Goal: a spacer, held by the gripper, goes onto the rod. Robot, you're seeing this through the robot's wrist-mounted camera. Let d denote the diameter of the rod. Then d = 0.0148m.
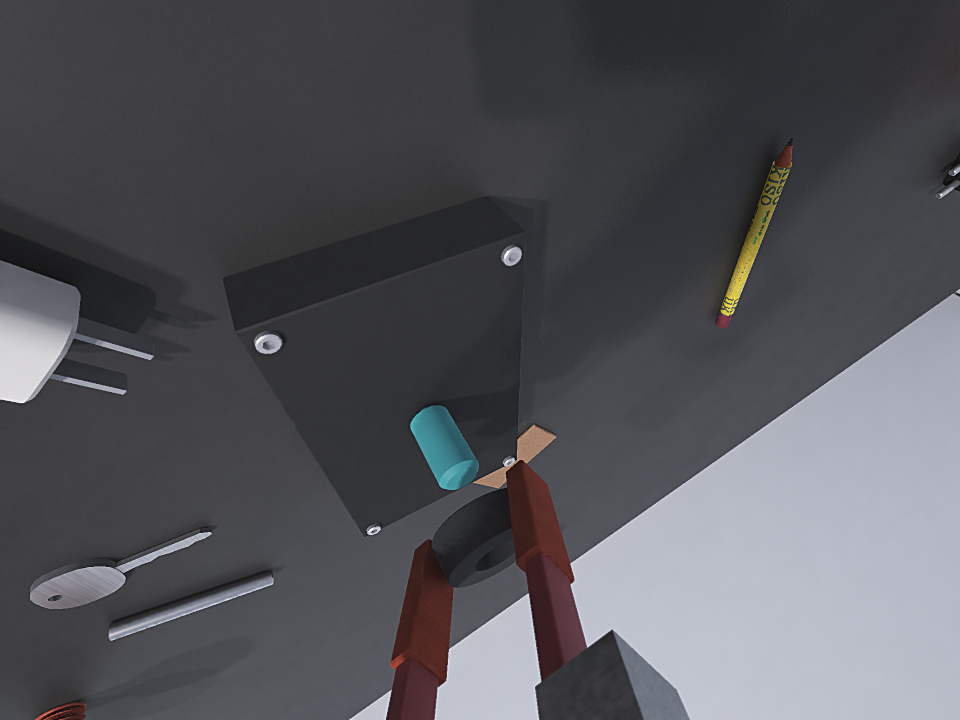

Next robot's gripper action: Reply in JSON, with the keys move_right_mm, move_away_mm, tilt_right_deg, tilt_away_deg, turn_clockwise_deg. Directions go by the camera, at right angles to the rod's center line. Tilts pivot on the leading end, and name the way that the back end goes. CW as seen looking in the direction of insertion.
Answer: {"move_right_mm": 1.3, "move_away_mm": 0.3, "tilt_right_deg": 0, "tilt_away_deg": 0, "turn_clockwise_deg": 0}
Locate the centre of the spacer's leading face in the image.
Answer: (479, 520)
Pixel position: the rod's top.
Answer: (462, 479)
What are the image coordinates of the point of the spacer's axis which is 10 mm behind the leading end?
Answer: (495, 549)
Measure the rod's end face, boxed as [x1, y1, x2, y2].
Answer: [446, 468, 476, 489]
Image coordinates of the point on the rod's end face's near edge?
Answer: (458, 472)
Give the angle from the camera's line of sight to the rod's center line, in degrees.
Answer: 64°
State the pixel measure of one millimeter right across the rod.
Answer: 3.1
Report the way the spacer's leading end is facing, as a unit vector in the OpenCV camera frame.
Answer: [-0.47, -0.65, 0.60]
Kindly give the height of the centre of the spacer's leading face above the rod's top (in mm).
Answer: 15.0 mm
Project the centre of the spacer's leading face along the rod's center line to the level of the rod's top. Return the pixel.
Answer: (458, 481)
